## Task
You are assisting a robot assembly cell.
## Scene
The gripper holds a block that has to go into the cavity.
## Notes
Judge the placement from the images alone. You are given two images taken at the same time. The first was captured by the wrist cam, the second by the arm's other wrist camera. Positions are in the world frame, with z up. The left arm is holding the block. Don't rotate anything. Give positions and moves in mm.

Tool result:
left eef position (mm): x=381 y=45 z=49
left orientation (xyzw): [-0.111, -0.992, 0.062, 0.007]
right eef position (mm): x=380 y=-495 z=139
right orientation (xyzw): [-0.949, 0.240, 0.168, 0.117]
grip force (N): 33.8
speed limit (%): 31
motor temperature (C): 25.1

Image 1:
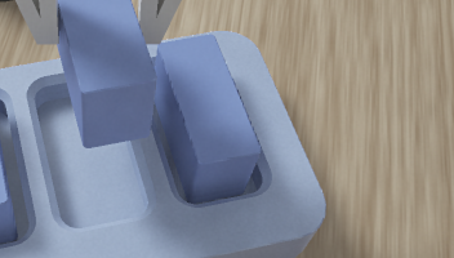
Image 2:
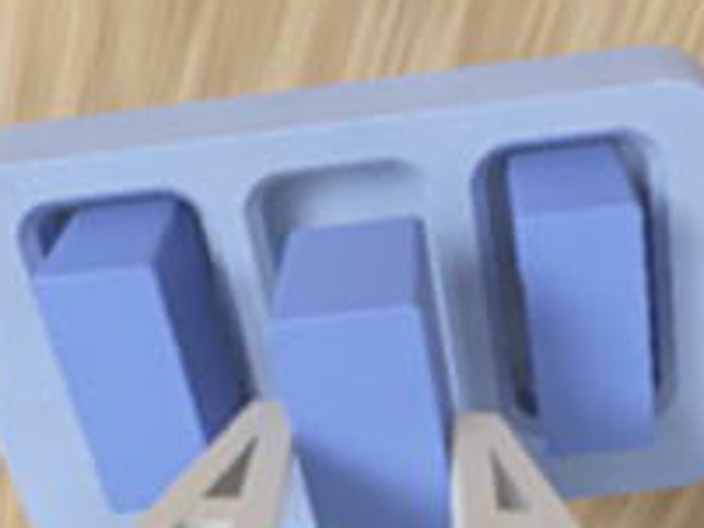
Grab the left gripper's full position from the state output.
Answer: x=381 y=45 z=49
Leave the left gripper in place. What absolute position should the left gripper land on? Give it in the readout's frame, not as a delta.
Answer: x=381 y=45 z=49
